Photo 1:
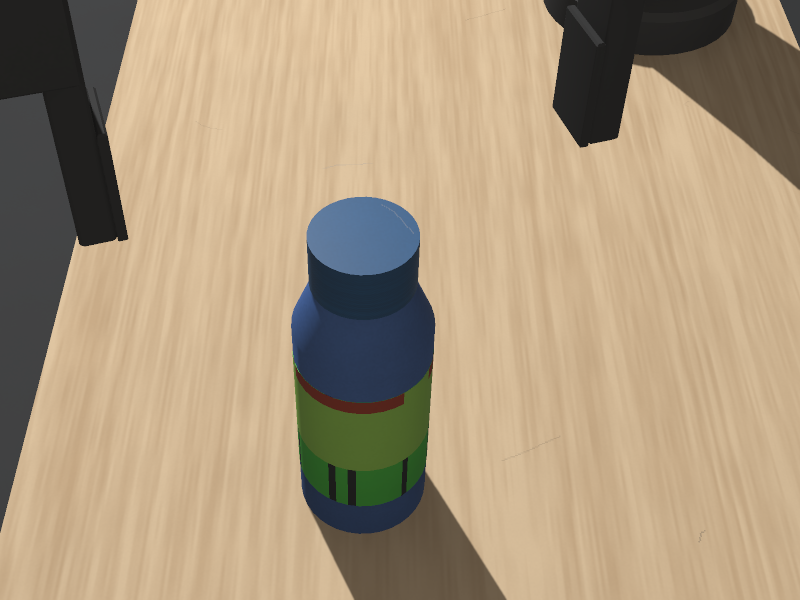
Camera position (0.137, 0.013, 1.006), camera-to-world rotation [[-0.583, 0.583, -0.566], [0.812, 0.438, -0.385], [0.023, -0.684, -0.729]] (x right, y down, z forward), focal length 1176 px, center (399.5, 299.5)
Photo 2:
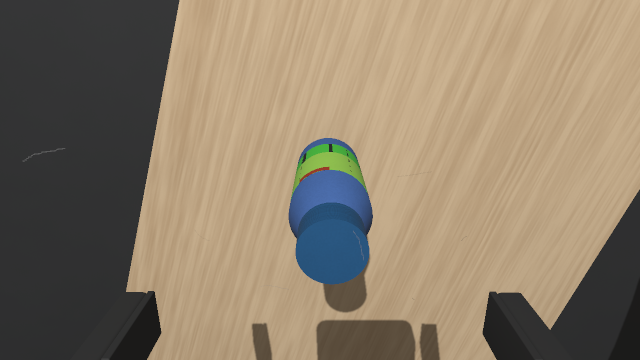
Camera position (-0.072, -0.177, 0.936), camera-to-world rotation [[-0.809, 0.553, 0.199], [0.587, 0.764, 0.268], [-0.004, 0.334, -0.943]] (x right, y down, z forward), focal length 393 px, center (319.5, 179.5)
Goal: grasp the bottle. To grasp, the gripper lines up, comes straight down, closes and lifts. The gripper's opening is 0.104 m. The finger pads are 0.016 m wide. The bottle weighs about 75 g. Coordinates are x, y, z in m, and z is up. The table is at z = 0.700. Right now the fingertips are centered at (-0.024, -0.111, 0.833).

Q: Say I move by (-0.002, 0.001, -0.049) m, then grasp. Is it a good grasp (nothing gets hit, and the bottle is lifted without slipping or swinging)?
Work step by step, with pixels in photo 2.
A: Open fingertips: (208, 237) and (447, 238)
Their height above the table: 0.084 m
Way in: clear.
The fingers overlap it by 0.022 m from their tips.
Width at the pads: 0.029 m
Once gripped, the pads press on it about 20° from head-on.
Weight: about 75 g
Center of mass: (329, 195), 0.006 m horizontally from the middle of where it's gripped
The pads can hold that.
Answer: Yes.

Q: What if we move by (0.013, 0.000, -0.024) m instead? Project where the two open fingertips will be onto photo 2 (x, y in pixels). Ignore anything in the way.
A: (158, 287) and (430, 288)

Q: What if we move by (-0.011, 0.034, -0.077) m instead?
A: (277, 249) and (477, 249)
